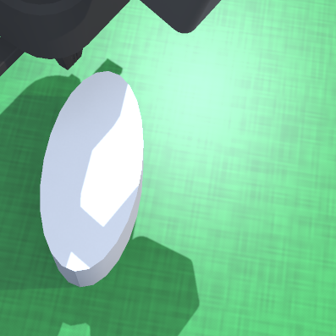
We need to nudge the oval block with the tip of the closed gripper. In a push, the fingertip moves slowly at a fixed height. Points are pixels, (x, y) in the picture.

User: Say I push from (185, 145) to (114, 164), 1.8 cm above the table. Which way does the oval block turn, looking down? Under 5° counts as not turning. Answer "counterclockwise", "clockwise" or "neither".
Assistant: neither
